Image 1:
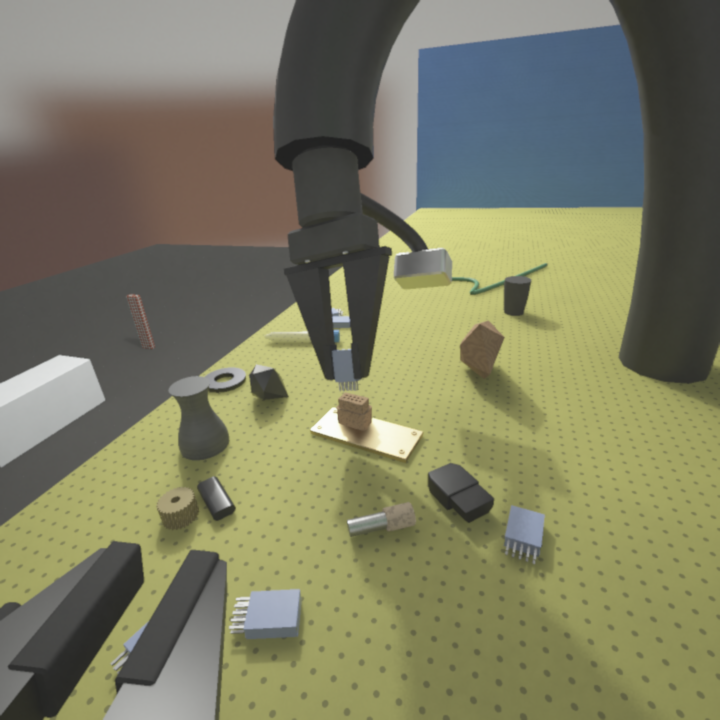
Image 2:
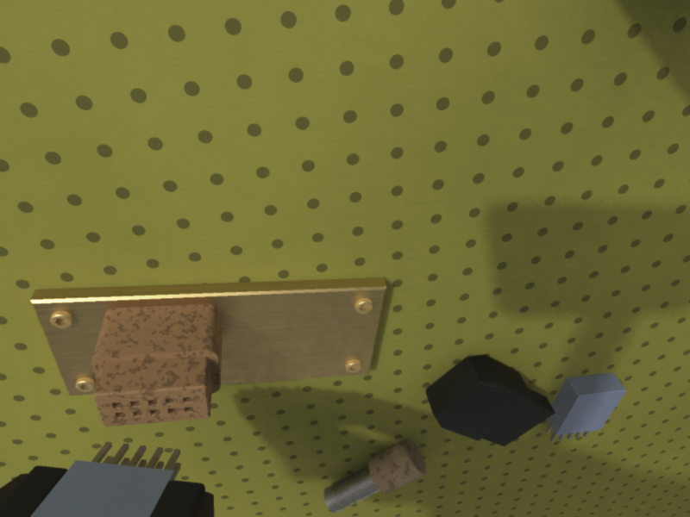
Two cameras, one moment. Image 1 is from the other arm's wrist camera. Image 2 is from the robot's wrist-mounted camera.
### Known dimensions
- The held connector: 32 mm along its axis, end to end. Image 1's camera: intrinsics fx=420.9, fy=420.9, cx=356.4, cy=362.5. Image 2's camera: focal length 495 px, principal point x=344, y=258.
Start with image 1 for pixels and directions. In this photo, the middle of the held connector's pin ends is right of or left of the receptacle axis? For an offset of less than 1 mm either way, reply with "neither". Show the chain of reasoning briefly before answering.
Tip at x=349, y=390, receptacle at x=353, y=398
Gap along the axis ≈ 8.6 mm
Pushed straight in, it lands at x=349, y=400
Its miss has a component of 3.8 px left
Scale that way ≈ 1.27 px/mm
Offset = 3.8 / 1.27 = 3.0 mm
Answer: left

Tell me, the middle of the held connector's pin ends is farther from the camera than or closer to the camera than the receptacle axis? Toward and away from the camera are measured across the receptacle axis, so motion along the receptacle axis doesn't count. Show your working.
Image 1: tip at x=349, y=390, receptacle at x=353, y=398
Image 2: tip at x=143, y=454, receptacle at x=154, y=407
Let g be the gap along the axis, d the offset away from image 1's camera, and s the offset to the right in image 1
s ≈ -3.0 mm
In image 1 it looks 6.1 mm out along the axis: 0.85 g + 0.53 d = 6.1
In image 2 it looks 9.1 mm out along the axis: 0.82 g - 0.41 d - 0.39 s = 9.1
Solving: g = 8.6 mm, d = -2.2 mm
Answer: closer

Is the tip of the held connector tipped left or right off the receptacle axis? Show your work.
Tip at x=349, y=390
30 mm back along its center line: x=345, y=352
If it were straight, that would be at x=346, y=356
The difference has a component of 1.4 px left
At about 1.32 px/mm, that's 1.4 / 1.32 = 1.1 mm
Its rear end leans asin(1.1 / 30) = 2° that way, so its tip points right
Answer: right

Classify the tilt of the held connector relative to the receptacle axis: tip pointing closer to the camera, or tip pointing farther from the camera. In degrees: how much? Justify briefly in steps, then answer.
If it were straight, the held connector would be seen about 59° from end-on
It's seen about 83° from end-on
Its rear end leans 83 - 59 = 24° farther from the camera, so its tip points closer to the camera
Answer: 24° closer
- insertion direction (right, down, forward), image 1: [0.05, 0.89, 0.46]
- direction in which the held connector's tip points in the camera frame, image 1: [0.10, 0.99, 0.05]
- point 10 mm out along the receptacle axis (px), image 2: x=147, y=451
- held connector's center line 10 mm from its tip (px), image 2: x=119, y=492
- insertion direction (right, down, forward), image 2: [-0.16, -0.63, 0.76]
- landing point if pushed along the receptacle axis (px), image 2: x=149, y=417
